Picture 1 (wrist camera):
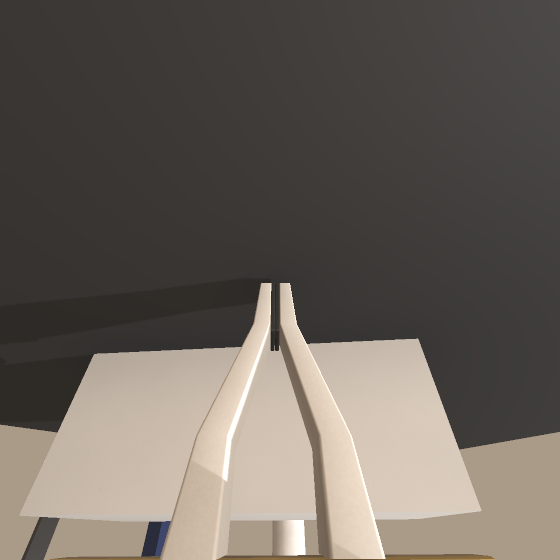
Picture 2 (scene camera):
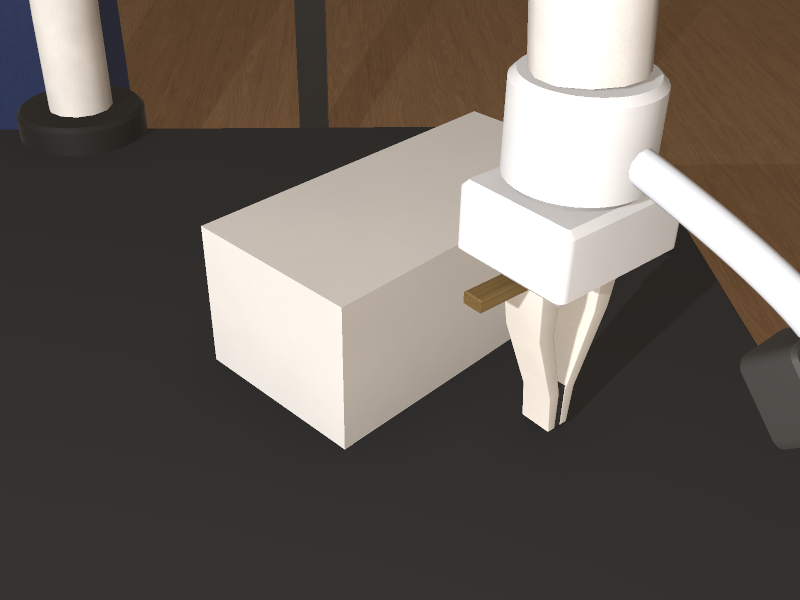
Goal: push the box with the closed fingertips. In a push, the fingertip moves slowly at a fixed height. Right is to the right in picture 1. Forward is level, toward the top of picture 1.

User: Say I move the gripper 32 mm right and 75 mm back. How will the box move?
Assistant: It slides, and turns clockwise by about 20° (seen from above).

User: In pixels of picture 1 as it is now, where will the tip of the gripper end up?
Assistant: [327, 368]

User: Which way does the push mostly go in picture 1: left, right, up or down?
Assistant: down

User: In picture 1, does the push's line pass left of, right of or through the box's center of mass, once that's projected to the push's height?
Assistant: Right of it

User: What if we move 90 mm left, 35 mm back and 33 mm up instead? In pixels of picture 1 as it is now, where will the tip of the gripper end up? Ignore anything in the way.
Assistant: [76, 399]
